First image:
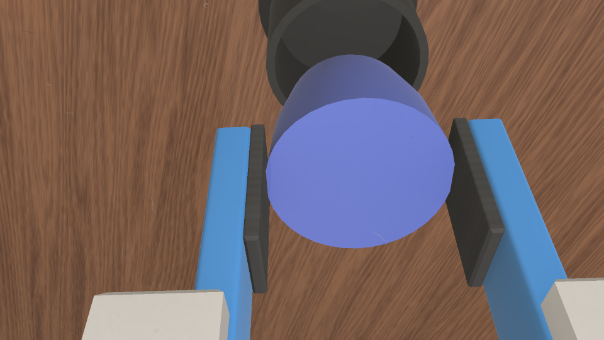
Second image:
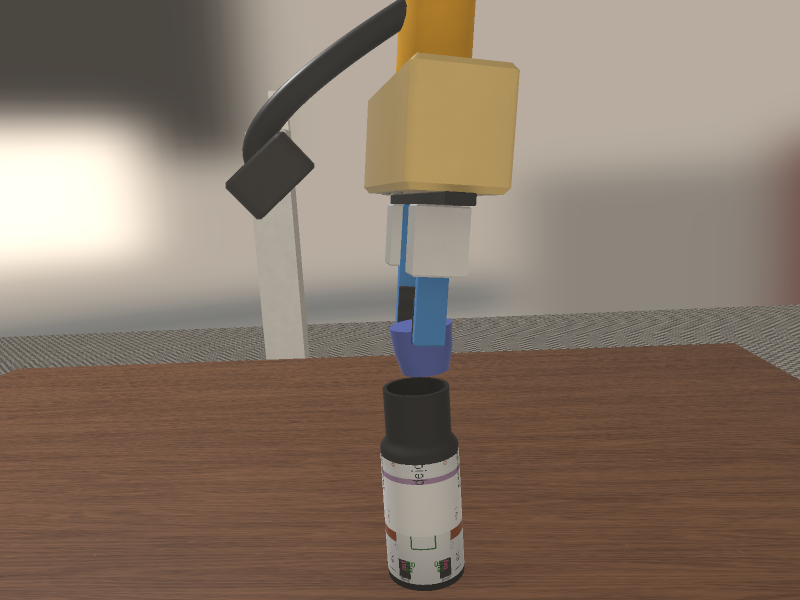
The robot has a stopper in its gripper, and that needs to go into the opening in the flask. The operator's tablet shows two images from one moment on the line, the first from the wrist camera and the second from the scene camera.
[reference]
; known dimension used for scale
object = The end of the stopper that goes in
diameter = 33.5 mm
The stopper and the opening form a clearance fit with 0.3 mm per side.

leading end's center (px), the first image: x=347, y=109
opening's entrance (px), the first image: x=347, y=65
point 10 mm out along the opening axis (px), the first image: x=350, y=88
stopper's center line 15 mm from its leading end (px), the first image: x=353, y=146
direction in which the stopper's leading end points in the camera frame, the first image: [-0.01, -0.60, 0.80]
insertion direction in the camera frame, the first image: [-0.01, -0.64, 0.77]
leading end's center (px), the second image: x=425, y=369
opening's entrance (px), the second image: x=415, y=386
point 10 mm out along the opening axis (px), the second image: x=414, y=369
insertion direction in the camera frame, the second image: [0.06, 0.99, 0.16]
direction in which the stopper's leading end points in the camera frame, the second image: [0.12, 0.98, 0.16]
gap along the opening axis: 9.1 mm
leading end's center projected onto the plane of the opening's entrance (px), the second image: x=426, y=385
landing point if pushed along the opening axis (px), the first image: x=345, y=88
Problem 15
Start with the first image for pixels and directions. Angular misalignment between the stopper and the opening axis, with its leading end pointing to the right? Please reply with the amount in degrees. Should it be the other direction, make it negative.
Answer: -1
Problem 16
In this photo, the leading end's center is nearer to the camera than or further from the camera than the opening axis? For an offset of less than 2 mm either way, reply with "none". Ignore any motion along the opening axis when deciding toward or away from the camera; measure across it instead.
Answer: further
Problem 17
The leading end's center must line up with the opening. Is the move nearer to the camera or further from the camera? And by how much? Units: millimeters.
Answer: 6.1 mm nearer
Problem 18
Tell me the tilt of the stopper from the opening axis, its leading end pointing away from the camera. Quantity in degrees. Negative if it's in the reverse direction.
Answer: 3
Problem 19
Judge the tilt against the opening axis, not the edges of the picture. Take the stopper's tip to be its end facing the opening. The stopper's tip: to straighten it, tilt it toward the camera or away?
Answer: Toward, by 3°.
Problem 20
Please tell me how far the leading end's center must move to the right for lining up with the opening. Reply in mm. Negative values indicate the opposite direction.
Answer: 1.3
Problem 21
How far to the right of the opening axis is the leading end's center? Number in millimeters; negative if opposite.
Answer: -1.3
